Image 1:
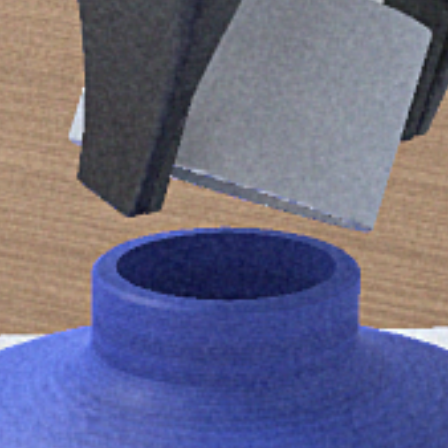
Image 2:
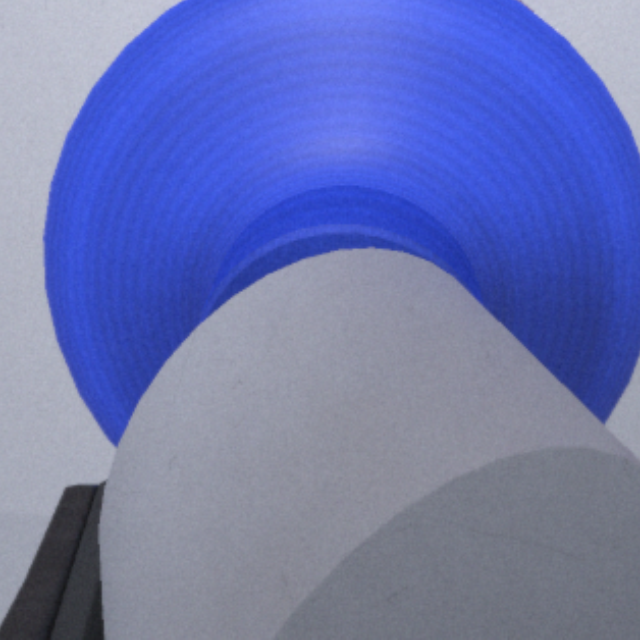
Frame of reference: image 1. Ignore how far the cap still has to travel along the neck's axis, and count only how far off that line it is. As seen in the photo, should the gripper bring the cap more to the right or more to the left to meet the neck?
It should bring it more to the right.

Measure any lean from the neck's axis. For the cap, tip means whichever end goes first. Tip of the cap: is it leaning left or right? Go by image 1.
Left.

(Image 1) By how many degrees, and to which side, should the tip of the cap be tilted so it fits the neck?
17° to the right

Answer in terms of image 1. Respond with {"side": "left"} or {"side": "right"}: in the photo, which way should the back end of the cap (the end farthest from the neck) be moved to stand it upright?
{"side": "left"}

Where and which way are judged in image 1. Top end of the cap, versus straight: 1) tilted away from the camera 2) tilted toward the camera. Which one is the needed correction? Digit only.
2

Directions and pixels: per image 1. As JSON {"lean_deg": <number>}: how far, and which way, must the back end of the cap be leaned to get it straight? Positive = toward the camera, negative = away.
{"lean_deg": 18}

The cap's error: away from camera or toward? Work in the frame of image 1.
Toward the camera.
